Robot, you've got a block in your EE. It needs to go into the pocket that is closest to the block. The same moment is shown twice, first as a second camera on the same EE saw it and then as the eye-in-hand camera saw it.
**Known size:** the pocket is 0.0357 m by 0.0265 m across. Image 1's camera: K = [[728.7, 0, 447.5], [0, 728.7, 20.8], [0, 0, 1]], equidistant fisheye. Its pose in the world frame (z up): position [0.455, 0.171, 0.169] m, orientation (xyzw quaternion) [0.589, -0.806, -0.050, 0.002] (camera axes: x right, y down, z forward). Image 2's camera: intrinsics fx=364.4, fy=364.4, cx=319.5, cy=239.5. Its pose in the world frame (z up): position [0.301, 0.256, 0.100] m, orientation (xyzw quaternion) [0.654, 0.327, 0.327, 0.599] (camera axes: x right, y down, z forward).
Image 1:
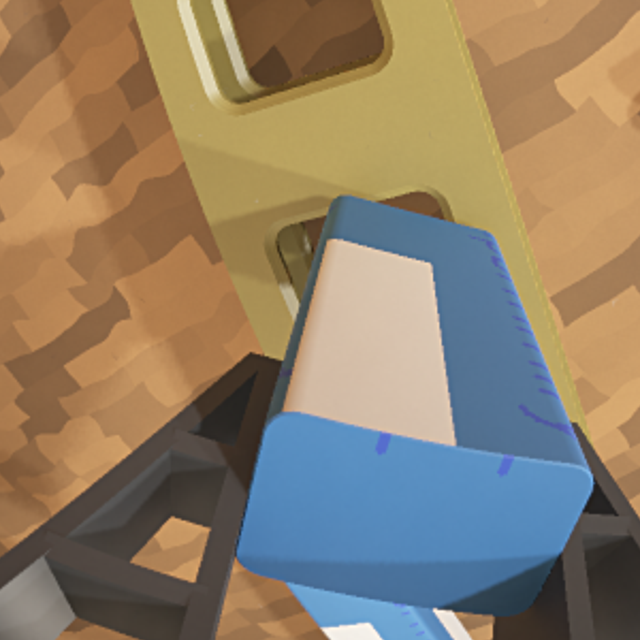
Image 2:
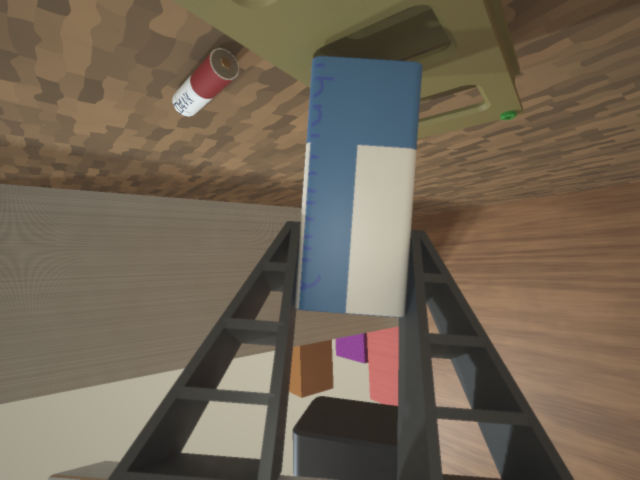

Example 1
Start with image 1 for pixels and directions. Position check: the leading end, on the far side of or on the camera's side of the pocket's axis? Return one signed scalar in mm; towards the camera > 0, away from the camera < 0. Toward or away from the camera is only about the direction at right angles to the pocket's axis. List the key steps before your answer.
Image 1: leading end at (401,268), pocket at (369,270)
Image 2: leading end at (364,76), pocket at (384,54)
Let g be the gap along the axis, d the offset away from image 1's camera, and s the offset to the right in image 1
s ≈ 6.0 mm
In image 1 it looks -2.6 mm out along the axis: 0.44 g + 0.9 d - 0.04 s = -2.6
In image 2 it looks 5.6 mm out along the axis: 0.86 g - 0.49 d - 0.11 s = 5.6
Solving: g = 4.5 mm, d = -4.8 mm
Answer: 4.8
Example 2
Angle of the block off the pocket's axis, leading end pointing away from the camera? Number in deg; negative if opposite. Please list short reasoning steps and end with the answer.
Leading end at (401,268)
50 mm back along its center line: (405,406)
If it were straight, that would be at (358,417)
The difference has a component of 22.5 px towards the camera
At about 5.88 px/mm, that's 22.5 / 5.88 = 3.8 mm
Its tail end leans asin(3.8 / 50) = 4° that way, so its leading end points away from the camera
Answer: 4
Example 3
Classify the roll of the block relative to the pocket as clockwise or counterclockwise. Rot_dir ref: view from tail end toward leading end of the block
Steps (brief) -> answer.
Across its leading end, its midline runs from (318,246) to (483,288)
Matched to the pocket, that would run from (321,292) to (483,243)
So it's rolled about 34° clockwise
Answer: Clockwise
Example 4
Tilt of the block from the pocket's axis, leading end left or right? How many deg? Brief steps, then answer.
Leading end at (401,268)
50 mm back along its center line: (405,406)
If it were straight, that would be at (358,417)
The difference has a component of 40.1 px right
At about 7.64 px/mm, that's 40.1 / 7.64 = 5.2 mm
Its tail end leans asin(5.2 / 50) = 6° that way, so its leading end points left
Answer: Left, 6°
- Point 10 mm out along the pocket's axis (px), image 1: (361,291)
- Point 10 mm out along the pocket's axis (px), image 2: (386,84)
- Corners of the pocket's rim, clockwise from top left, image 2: (313,55), (426,5), (454,52), (355,87)
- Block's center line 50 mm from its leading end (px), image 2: (353,230)
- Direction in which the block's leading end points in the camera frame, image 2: [0.07, -1.00, -0.01]
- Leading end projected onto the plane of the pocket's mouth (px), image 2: (363,63)
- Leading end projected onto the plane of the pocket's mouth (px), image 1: (404,259)
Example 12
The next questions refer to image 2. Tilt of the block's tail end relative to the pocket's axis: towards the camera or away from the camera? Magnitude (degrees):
Away, 3°
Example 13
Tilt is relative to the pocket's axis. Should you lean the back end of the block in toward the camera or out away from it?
toward
